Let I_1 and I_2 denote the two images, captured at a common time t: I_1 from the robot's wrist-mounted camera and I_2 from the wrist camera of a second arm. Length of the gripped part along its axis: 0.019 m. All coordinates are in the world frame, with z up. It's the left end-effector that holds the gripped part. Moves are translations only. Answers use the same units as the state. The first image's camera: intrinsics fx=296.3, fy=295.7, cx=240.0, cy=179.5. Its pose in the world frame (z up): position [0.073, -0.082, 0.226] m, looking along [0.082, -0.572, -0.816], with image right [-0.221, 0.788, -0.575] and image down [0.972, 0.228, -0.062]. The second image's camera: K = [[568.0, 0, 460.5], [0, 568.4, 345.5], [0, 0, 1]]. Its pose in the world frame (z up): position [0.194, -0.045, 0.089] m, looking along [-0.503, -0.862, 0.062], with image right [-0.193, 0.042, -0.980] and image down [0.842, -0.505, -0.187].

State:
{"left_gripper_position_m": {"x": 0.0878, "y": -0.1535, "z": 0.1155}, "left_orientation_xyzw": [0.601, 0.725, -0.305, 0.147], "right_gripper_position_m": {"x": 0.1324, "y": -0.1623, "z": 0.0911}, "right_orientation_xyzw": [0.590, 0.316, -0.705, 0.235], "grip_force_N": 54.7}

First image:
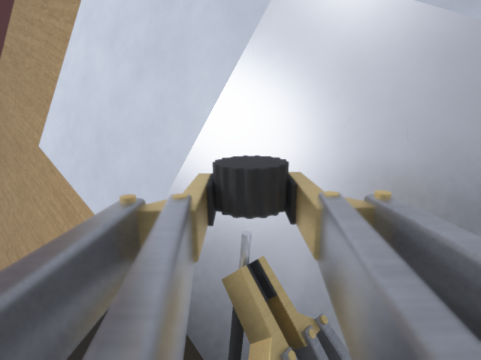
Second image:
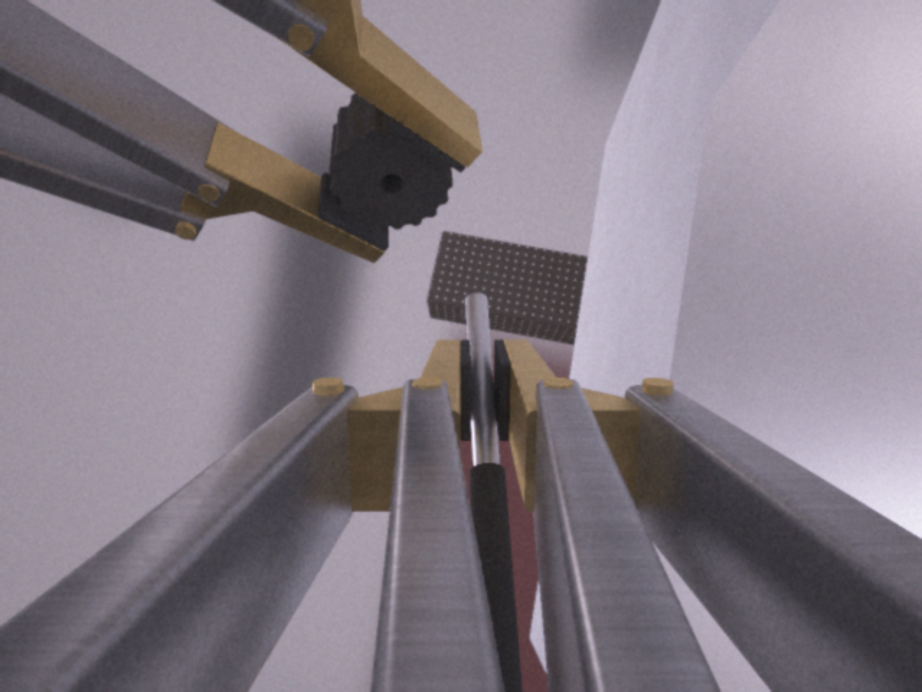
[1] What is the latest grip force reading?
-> 54.7 N

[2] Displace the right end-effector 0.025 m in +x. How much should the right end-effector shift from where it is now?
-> {"x": 0.0250, "y": 0.0000, "z": 0.0000}

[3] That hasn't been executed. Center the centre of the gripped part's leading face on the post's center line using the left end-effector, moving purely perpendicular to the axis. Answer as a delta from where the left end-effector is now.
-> {"x": -0.0048, "y": -0.0146, "z": -0.0201}
